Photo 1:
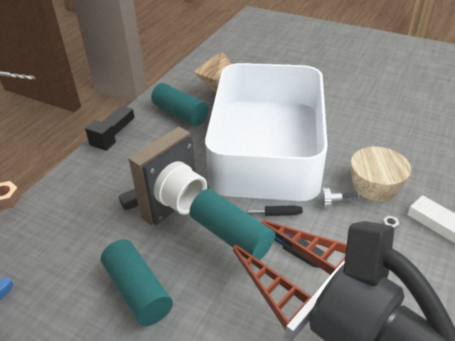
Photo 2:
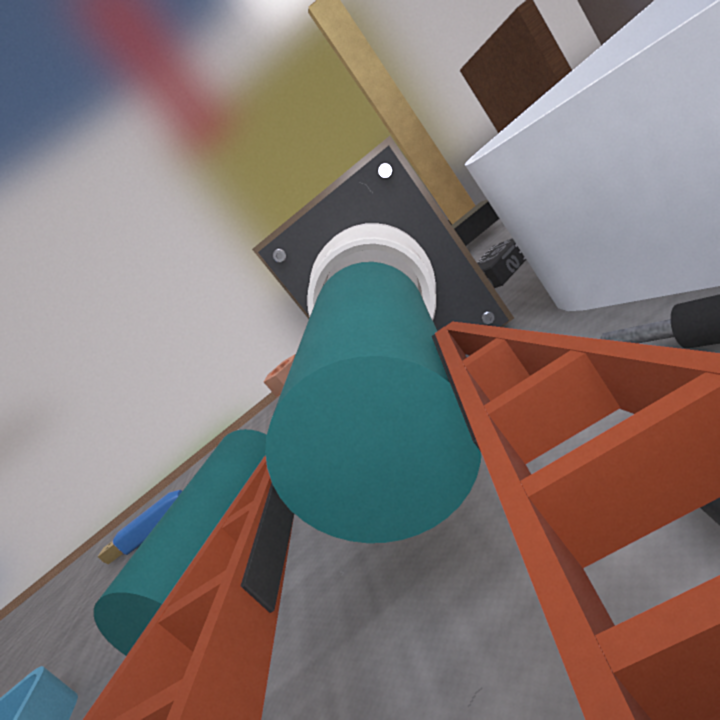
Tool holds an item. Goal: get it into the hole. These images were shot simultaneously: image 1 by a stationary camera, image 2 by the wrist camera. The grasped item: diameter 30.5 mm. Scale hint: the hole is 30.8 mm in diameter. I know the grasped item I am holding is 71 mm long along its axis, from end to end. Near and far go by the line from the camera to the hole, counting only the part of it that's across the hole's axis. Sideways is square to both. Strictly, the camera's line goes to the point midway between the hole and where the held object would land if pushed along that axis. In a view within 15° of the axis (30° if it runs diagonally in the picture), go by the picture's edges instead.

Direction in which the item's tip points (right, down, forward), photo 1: [-0.74, -0.46, 0.48]
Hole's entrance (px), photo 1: [192, 196]
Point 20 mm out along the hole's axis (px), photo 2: [370, 320]
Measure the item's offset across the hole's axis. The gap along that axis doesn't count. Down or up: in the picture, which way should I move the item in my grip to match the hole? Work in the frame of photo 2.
up
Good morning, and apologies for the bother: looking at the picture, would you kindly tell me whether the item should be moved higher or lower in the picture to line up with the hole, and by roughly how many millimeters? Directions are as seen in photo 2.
Higher, by 1.2 mm
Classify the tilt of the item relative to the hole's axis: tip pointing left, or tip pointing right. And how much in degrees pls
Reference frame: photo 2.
Left, 1°
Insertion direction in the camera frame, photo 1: [-0.74, -0.43, 0.51]
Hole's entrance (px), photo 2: [371, 303]
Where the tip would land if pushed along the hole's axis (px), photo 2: [370, 307]
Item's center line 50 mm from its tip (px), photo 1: [244, 233]
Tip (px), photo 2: [369, 317]
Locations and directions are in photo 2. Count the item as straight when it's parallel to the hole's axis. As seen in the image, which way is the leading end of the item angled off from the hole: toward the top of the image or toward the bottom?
top
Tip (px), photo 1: [201, 203]
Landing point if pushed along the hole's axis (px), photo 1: [191, 197]
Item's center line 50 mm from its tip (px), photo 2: [371, 394]
